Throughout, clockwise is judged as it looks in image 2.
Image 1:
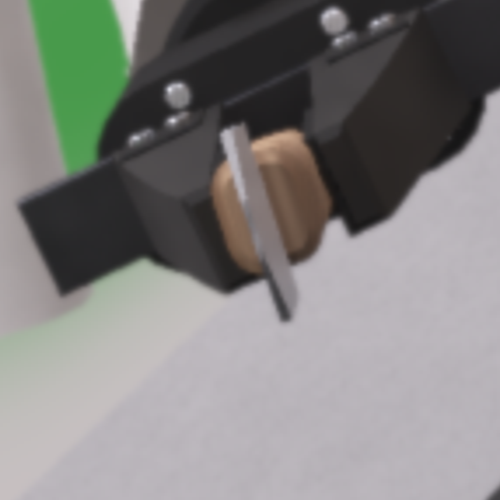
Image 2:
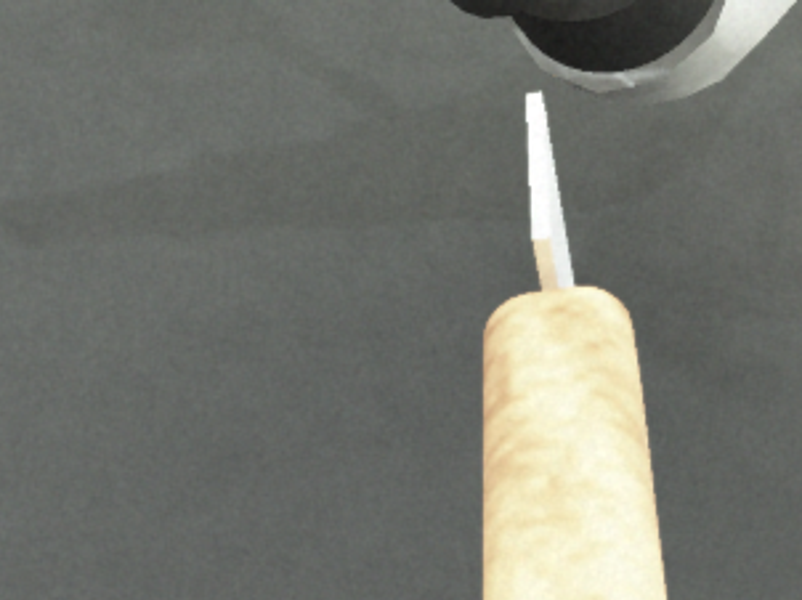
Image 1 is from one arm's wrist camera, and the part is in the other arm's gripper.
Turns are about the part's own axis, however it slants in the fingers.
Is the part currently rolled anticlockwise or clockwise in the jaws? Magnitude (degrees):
Anticlockwise, 7.6°

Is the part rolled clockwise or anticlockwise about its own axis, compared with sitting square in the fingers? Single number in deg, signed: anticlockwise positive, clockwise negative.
7.6
